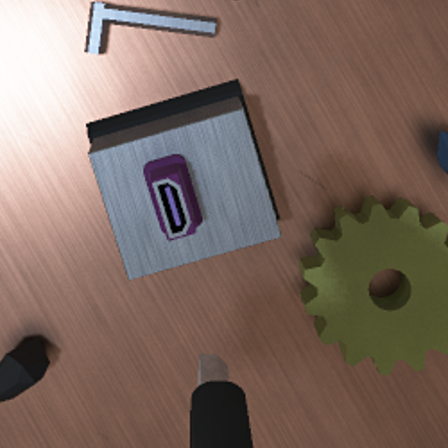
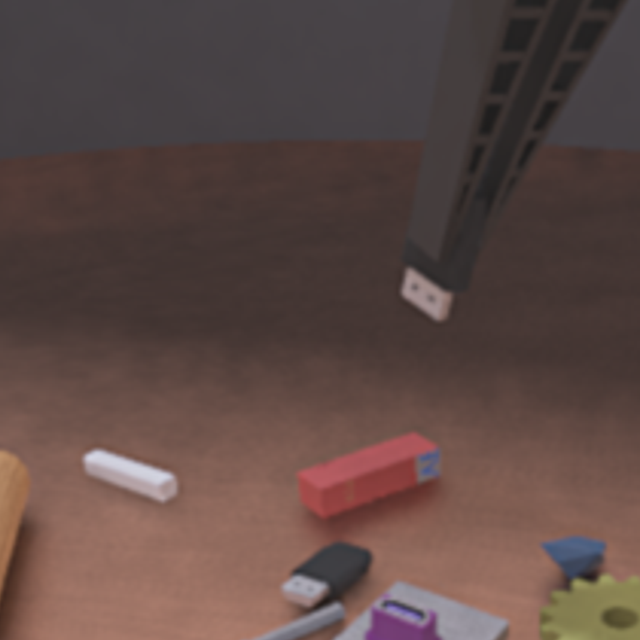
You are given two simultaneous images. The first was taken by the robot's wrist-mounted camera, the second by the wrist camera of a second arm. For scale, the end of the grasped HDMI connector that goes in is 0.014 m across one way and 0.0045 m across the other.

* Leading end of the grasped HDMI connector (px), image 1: [212, 389]
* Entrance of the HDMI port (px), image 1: [173, 207]
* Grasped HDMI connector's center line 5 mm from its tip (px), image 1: [214, 414]
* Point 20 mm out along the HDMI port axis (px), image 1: [173, 235]
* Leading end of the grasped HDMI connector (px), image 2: [426, 305]
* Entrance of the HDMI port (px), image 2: [404, 609]
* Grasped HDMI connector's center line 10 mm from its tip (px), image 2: [434, 271]
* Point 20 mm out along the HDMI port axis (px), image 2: [405, 551]
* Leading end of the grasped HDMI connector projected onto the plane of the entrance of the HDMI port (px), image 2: [413, 598]
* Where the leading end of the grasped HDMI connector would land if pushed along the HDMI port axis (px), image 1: [193, 199]
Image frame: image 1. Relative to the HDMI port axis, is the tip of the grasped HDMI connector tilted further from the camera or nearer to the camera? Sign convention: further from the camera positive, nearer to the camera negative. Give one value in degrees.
-12
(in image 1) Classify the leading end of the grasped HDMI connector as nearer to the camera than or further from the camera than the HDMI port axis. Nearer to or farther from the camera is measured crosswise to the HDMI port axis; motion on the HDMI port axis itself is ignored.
Nearer
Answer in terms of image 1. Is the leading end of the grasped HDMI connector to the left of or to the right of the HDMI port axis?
Right
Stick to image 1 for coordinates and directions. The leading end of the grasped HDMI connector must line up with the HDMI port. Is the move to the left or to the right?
Left
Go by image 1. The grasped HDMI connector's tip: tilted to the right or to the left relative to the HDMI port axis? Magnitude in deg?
Left, 1°
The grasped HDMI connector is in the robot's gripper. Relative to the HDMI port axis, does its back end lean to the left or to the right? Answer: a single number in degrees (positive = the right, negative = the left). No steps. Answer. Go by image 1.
1
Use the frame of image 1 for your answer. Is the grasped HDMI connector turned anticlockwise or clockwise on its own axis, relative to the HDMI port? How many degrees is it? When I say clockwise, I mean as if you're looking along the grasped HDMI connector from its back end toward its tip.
Clockwise, 17°
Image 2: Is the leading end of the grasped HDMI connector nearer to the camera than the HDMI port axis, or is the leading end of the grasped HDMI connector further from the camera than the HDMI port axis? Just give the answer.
Further
